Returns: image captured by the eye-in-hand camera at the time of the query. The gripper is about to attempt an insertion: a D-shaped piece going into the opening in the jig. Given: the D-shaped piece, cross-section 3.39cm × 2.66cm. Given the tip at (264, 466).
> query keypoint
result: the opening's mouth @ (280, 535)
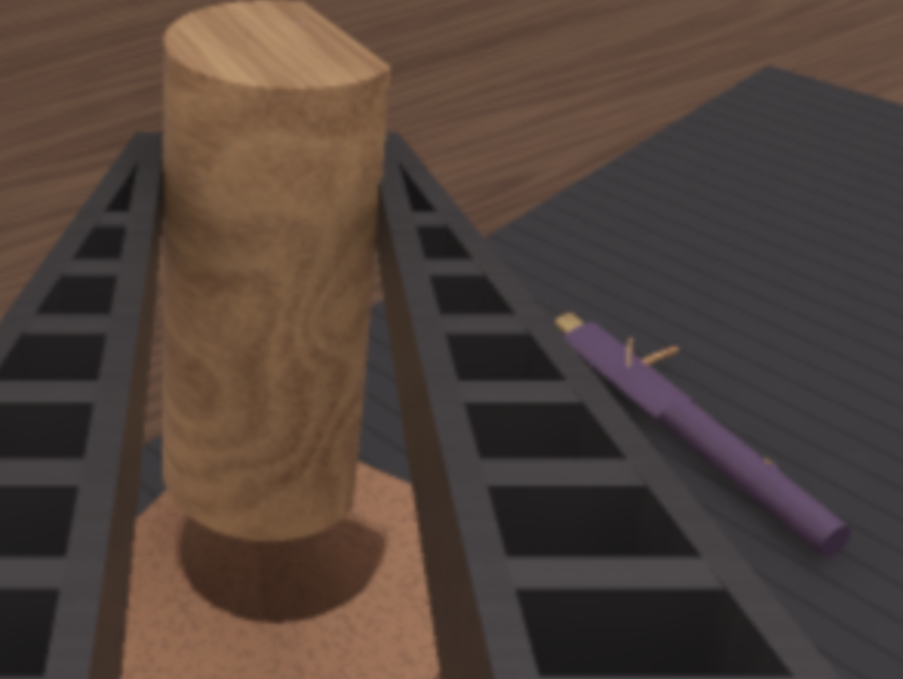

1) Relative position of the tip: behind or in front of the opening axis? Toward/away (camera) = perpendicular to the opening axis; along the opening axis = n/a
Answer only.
behind
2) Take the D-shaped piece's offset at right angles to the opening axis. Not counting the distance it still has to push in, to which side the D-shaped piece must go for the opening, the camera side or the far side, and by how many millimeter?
To the camera side, 3.2 mm.
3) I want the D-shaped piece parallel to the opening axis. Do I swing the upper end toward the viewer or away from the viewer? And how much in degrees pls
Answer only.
2 degrees toward
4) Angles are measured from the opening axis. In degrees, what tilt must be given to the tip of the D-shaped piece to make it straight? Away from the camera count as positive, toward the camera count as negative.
+2°
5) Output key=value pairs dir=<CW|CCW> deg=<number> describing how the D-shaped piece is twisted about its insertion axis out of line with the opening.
dir=CW deg=31
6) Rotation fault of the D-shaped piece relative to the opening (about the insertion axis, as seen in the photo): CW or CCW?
CW
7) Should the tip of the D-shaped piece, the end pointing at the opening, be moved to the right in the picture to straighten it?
Yes
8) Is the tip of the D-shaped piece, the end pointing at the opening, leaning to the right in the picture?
No
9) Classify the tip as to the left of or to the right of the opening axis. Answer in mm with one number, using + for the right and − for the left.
-1.7
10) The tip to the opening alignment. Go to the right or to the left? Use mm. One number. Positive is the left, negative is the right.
-1.7
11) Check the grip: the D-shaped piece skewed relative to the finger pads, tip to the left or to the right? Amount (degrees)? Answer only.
2 degrees left
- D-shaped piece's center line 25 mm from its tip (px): (269, 341)
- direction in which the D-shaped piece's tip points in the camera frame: [-0.03, 0.91, 0.40]
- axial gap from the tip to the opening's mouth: 12.6 mm
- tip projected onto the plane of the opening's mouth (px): (269, 522)
